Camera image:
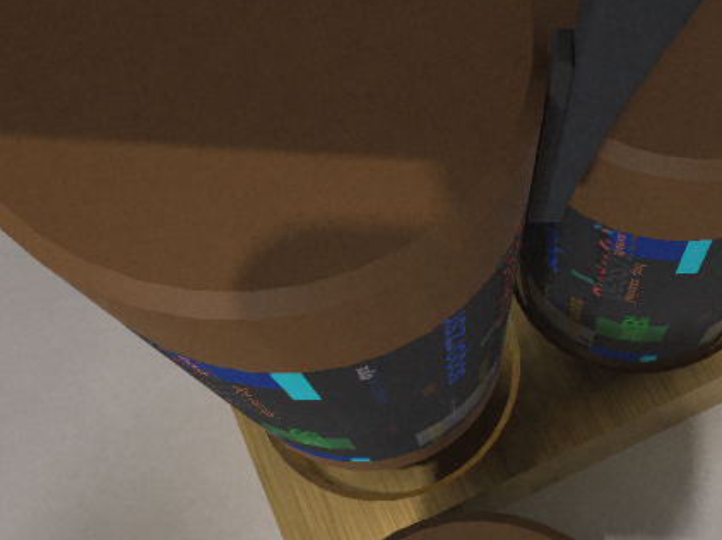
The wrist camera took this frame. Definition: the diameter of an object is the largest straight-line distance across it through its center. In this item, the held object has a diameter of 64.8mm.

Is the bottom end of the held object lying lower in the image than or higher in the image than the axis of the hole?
higher
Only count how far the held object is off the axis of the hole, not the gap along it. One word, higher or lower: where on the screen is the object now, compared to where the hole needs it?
higher
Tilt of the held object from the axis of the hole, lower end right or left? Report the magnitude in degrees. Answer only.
left, 8°
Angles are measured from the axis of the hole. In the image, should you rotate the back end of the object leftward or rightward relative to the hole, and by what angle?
Leftward, 8°
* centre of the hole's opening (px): [385, 367]
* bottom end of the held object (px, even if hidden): [371, 344]
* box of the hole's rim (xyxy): [261, 250, 512, 493]
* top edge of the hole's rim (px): [389, 250]
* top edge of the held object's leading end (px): [376, 232]
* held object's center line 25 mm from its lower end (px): [353, 298]
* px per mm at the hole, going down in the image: 3.6
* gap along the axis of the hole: 12.6 mm
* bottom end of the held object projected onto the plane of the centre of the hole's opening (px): [385, 361]
